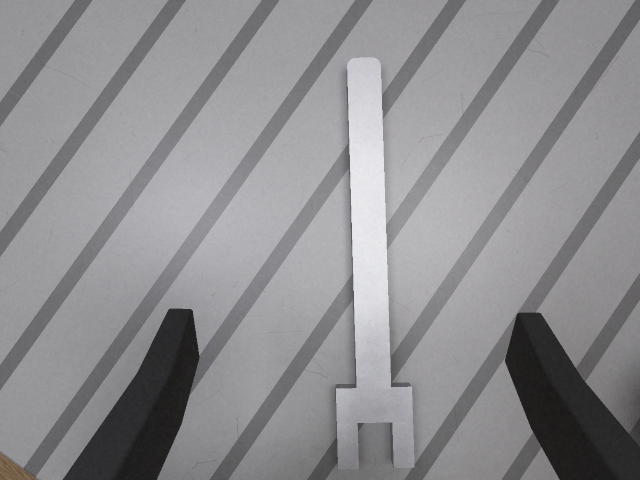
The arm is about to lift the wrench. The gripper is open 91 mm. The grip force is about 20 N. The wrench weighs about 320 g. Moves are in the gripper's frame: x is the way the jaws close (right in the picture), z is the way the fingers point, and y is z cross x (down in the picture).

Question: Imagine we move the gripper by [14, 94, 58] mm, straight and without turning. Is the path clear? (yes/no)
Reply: yes
